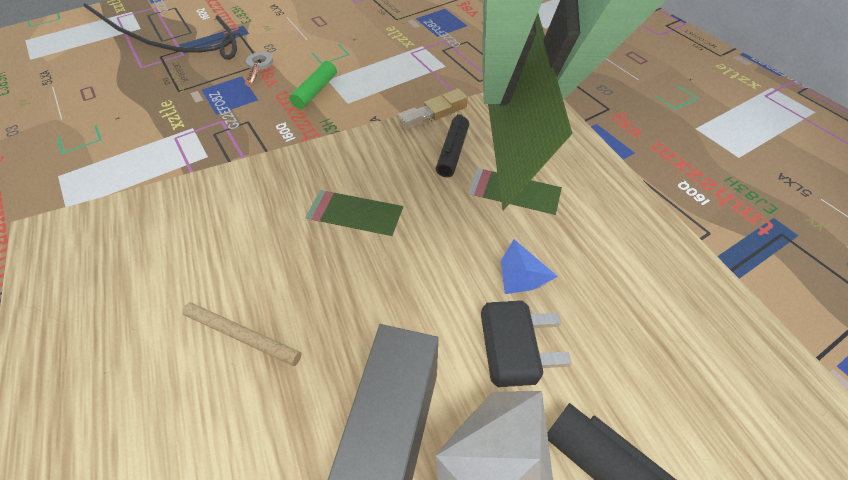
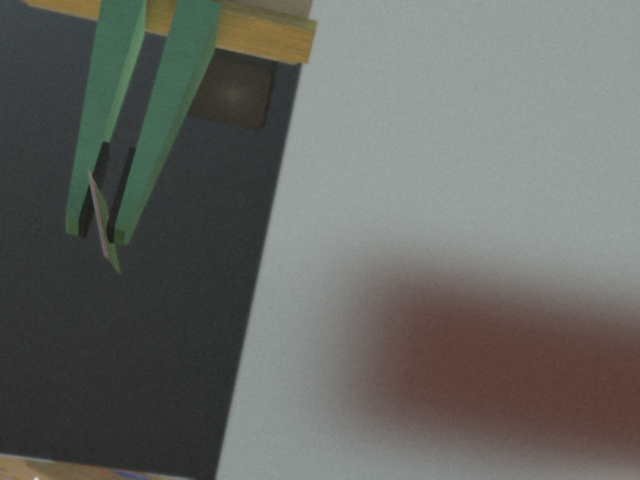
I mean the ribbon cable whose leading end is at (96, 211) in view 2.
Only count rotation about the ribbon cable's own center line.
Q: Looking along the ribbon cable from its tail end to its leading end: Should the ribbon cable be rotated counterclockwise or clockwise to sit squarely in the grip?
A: counterclockwise
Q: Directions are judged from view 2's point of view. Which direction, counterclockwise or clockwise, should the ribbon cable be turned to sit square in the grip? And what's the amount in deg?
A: 24° clockwise
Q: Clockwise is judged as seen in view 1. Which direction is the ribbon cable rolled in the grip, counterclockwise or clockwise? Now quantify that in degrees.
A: 24° clockwise
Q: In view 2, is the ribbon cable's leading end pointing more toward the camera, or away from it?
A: toward
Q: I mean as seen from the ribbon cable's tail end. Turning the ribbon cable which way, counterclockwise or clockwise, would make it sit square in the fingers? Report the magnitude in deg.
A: 24° counterclockwise
